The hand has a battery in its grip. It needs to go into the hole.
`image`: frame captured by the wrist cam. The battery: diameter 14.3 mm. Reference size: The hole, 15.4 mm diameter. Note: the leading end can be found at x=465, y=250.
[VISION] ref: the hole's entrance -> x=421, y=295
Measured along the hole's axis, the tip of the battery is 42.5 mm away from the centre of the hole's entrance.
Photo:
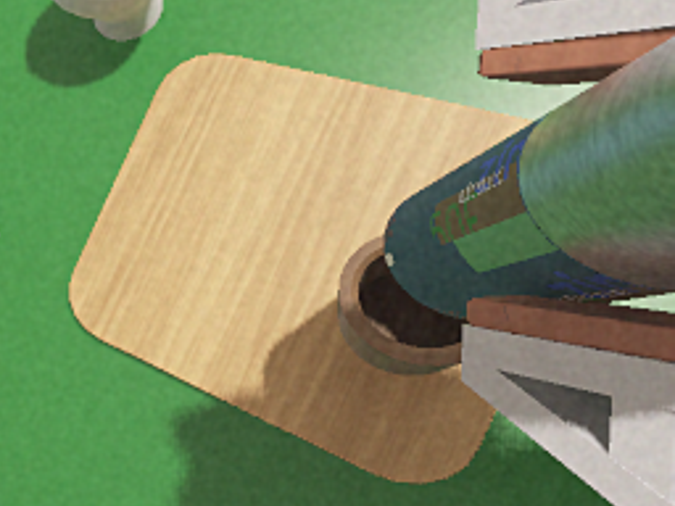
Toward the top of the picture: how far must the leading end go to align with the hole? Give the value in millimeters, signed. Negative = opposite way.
+0.6
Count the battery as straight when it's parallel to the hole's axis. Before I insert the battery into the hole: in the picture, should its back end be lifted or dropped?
Lifted
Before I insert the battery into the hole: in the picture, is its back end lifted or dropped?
Dropped
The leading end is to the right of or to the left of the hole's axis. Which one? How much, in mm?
Right, 0.4 mm
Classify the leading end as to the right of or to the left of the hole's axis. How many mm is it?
Right, 0.4 mm
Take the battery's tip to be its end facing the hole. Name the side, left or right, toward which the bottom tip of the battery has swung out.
left
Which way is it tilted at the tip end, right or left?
left
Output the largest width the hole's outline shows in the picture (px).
132 px
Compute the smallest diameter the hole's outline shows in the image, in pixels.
100 px
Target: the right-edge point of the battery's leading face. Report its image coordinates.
x=553, y=244
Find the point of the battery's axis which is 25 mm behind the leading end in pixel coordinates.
x=619, y=195
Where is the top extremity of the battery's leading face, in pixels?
x=448, y=184
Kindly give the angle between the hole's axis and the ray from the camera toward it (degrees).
9°
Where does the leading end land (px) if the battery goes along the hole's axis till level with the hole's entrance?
x=425, y=299
